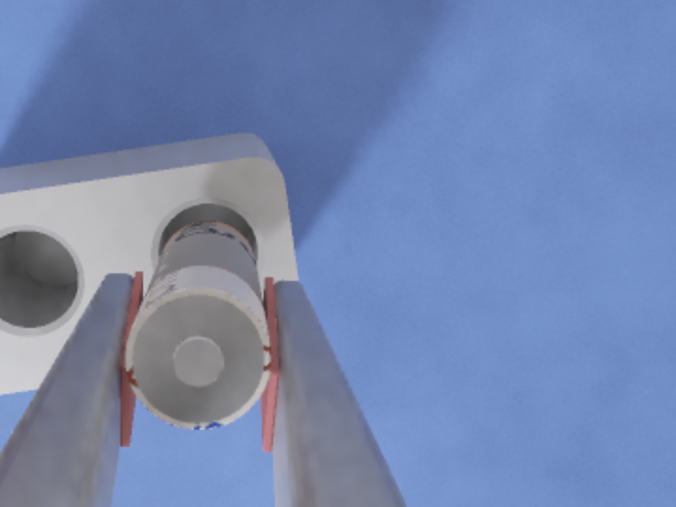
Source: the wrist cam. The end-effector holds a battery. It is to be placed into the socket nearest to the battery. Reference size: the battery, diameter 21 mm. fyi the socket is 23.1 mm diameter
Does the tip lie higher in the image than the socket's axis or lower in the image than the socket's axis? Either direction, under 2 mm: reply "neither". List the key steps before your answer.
Tip at [208, 268], socket at [208, 254]
Gap along the axis ≈ 12.0 mm
Pushed straight in, it lands at [208, 256]
Its miss has a component of 2.6 px toward the bottom of the picture
Scale that way ≈ 4.27 px/mm
Offset = 2.6 / 4.27 = 0.6 mm
Final answer: neither

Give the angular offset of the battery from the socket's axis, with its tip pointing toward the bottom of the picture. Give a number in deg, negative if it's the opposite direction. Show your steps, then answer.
Tip at [208, 268]
50 mm back along its center line: [202, 325]
If it were straight, that would be at [205, 337]
The difference has a component of 12.3 px toward the top of the picture
At about 5.89 px/mm, that's 12.3 / 5.89 = 2.1 mm
Its tail end leans asin(2.1 / 50) = 2° that way, so its tip points toward the bottom of the picture
Final answer: 2

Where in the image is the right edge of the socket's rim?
[258, 253]

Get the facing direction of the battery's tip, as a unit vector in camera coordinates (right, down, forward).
[-0.02, -0.12, 0.99]

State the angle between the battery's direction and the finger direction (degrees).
23°

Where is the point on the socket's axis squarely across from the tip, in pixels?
[207, 266]

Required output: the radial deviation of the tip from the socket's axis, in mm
0.6 mm
